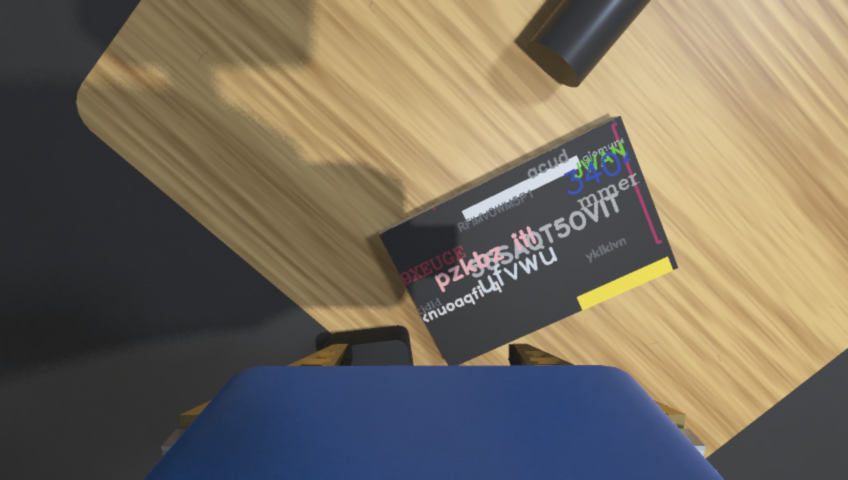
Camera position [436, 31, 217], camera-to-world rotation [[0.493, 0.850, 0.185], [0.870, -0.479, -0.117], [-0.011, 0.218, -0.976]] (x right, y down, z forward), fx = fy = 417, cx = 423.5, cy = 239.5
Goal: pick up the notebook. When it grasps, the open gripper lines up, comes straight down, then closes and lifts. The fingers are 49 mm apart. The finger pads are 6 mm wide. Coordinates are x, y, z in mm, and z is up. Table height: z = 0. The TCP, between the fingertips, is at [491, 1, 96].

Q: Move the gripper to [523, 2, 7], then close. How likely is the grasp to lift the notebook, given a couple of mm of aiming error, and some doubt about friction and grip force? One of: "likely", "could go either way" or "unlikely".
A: unlikely

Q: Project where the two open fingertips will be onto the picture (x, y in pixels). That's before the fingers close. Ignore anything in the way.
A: [415, 317] and [506, 317]

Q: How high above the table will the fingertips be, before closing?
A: 7 mm
